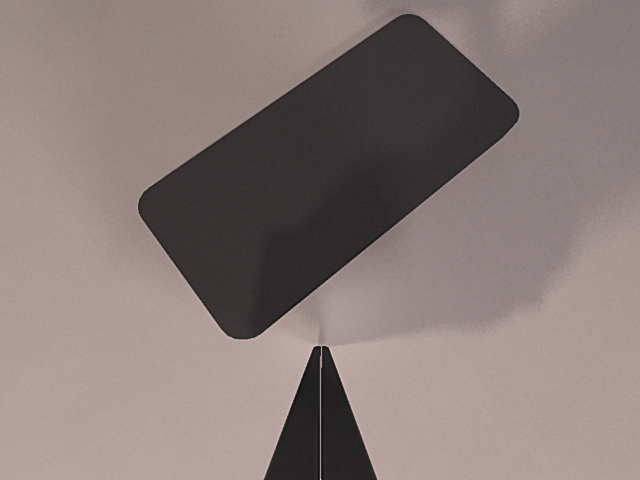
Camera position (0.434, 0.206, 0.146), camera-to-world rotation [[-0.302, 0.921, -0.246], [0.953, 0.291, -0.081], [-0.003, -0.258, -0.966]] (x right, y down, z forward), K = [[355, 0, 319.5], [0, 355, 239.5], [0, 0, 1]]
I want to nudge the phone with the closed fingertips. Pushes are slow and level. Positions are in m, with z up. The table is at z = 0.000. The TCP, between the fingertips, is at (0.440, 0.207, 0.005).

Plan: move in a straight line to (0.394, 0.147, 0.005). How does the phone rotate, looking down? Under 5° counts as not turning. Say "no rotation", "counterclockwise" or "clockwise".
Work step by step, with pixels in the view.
The push goes from (321, 350) to (218, 199).
In the view, it goes mostly up.
The center of mass is at (335, 161).
The push's line passes left of the center of mass.
Pushing up, left of the center of mass, turns it clockwise.
Answer: clockwise

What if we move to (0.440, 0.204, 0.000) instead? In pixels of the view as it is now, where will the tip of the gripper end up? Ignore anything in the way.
(313, 347)
